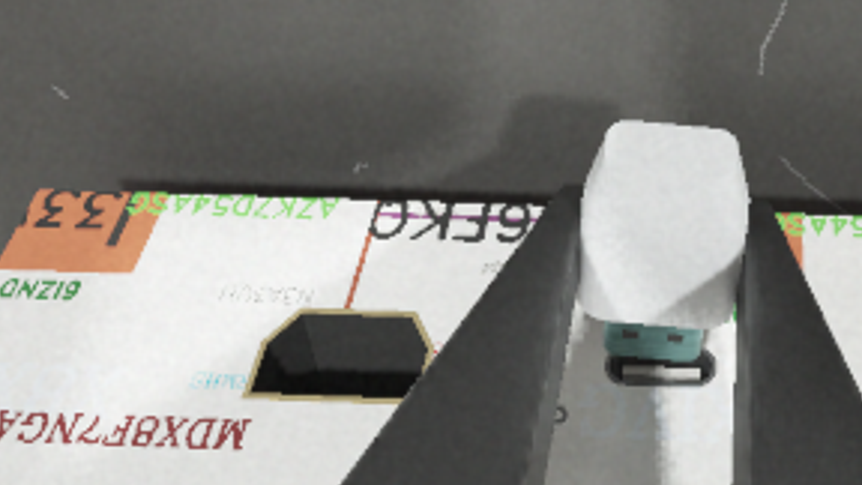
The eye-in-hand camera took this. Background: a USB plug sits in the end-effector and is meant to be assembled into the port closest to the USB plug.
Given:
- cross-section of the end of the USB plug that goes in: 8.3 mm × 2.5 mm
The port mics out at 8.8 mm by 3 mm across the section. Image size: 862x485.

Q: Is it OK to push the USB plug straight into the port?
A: No. Swing the USB plug's rear end 5 degrees to the left, pivoting on its tip. Shift the USB plug 0.7 mm to the right. Then push it straight in.
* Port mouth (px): (660, 365)
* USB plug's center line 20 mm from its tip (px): (667, 190)
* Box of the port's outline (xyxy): [609, 349, 711, 383]
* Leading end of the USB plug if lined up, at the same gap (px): (659, 346)
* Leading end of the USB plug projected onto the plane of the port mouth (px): (653, 366)
